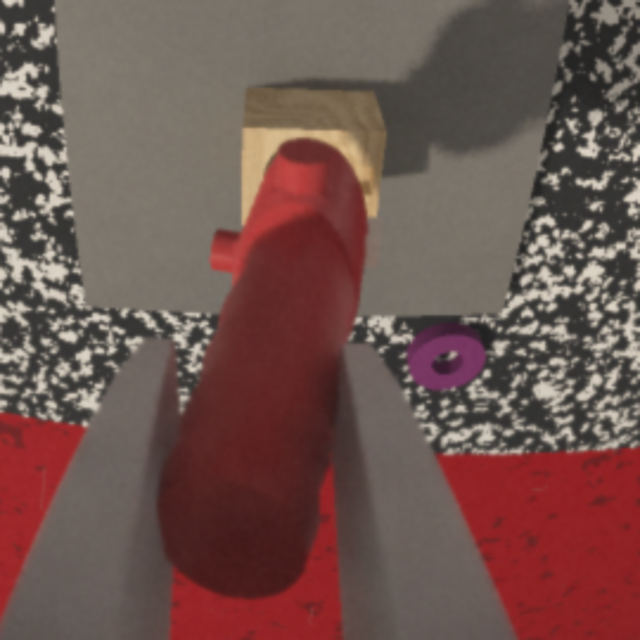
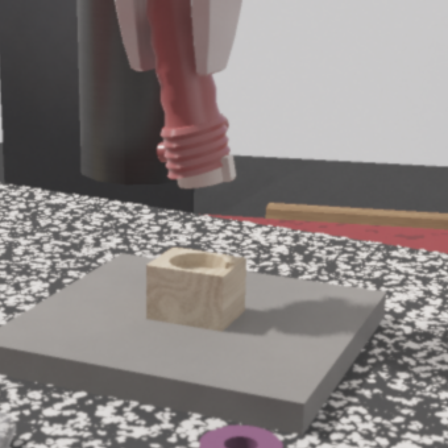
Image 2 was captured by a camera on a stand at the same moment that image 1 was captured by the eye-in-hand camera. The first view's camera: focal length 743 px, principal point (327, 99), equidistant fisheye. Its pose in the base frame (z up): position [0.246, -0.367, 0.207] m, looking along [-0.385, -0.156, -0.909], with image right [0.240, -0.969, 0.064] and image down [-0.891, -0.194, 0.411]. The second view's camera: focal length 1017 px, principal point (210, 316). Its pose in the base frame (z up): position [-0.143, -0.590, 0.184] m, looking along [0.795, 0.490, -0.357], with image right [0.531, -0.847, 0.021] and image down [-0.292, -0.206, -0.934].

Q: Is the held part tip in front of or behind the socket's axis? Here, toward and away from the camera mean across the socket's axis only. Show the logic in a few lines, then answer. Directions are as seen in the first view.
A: The first view: tip at (313, 220), socket at (311, 180)
The second view: tip at (203, 182), socket at (197, 261)
Let g be the gap along the axis, d the offset away from the first view's camera, and s the offset to the right in the first view
s ≈ -0.3 mm
In the first view it looks 7.3 mm out along the axis: 0.51 g + 0.86 d = 7.3
In the second view it looks 29.6 mm out along the axis: 0.95 g - 0.3 d - 0.08 s = 29.6
Solving: g = 28.5 mm, d = -8.4 mm
Final answer: In front

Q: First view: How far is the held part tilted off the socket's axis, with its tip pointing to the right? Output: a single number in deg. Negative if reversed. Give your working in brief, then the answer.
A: Tip at (313, 220)
50 mm back along its center line: (259, 429)
If it were straight, that would be at (333, 432)
The difference has a component of 72.8 px to the left
At about 7.81 px/mm, that's 72.8 / 7.81 = 9.3 mm
Its rear end leans asin(9.3 / 50) = 11° that way, so its tip points to the right
Final answer: +11

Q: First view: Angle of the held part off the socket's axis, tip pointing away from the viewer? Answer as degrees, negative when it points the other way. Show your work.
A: If it were straight, the held part would be seen about 34° from end-on
It's seen about 34° from end-on
Its rear end leans 34 - 34 = 0°
Final answer: 0
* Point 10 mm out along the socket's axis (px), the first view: (314, 204)
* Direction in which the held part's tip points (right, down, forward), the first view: [0.12, -0.40, 0.91]
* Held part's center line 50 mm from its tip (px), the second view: (181, 46)
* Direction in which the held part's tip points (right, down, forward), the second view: [0.16, 0.94, 0.29]
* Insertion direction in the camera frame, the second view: [-0.02, 0.93, 0.36]
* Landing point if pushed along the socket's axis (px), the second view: (202, 254)
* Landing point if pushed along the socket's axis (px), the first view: (307, 147)

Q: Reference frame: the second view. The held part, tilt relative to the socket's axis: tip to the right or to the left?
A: Right

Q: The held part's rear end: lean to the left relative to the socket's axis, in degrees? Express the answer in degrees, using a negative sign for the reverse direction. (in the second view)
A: +10
